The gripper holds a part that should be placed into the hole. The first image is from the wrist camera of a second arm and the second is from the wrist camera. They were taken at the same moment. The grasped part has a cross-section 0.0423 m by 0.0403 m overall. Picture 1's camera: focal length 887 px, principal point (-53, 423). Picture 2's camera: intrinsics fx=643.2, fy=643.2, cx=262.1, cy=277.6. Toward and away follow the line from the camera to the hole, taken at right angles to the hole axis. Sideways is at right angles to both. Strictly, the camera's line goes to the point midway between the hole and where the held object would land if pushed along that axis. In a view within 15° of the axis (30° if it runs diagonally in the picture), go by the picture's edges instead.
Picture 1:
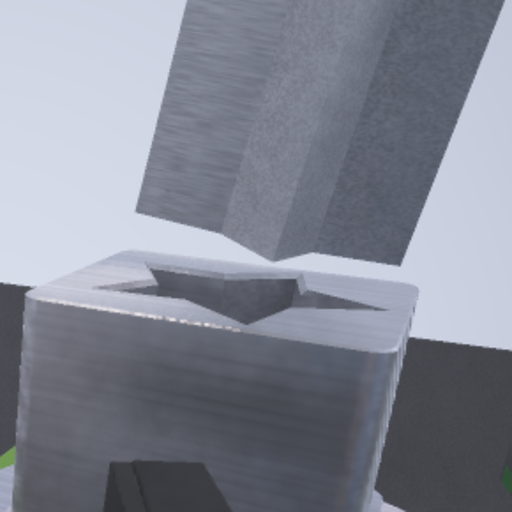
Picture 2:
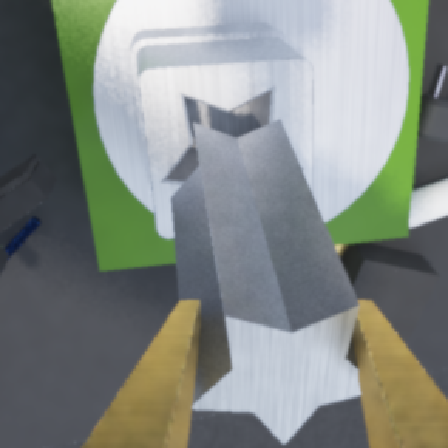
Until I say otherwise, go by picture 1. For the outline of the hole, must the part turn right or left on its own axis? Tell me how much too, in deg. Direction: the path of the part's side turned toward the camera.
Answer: 2° right

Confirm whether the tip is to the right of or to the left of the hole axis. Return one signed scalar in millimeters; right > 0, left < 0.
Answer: +3

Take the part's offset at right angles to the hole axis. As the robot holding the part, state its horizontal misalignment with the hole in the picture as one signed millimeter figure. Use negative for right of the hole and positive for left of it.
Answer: -3 mm

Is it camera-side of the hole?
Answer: Yes.

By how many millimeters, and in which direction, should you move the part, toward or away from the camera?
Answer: 1 mm away from the camera

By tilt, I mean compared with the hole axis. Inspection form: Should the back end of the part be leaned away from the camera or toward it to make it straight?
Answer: The back end should be leaned 3° away from the camera.

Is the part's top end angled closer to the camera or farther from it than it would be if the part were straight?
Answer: It's angled closer to the camera.

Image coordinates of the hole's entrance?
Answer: (231, 289)

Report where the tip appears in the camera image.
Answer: (261, 229)

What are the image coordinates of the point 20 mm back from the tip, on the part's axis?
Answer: (300, 105)

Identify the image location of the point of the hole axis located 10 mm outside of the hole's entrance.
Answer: (240, 231)

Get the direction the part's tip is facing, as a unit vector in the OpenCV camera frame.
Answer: [-0.15, 0.88, 0.45]

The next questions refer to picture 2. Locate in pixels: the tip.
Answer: (237, 174)

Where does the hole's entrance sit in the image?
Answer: (232, 153)

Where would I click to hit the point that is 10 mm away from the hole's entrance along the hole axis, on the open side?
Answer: (236, 163)

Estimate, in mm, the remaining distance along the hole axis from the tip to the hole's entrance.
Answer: 11 mm

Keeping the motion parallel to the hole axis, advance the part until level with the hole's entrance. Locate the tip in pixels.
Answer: (232, 163)

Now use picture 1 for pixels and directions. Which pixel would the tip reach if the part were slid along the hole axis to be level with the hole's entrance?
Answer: (251, 291)

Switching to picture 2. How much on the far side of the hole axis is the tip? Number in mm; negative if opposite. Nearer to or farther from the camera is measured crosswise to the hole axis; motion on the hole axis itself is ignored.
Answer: +3

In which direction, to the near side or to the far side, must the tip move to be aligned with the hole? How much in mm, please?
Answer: 3 mm to the near side
